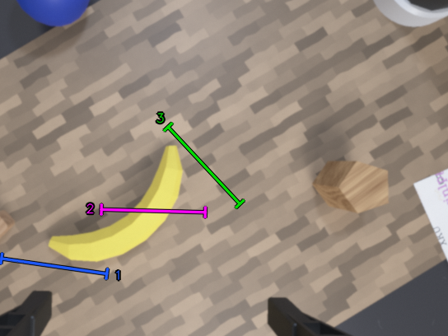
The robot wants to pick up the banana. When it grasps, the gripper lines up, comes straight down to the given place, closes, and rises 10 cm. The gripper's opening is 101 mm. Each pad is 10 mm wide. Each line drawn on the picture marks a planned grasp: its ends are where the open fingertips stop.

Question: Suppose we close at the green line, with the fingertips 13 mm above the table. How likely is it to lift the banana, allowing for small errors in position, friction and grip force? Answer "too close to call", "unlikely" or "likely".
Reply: unlikely
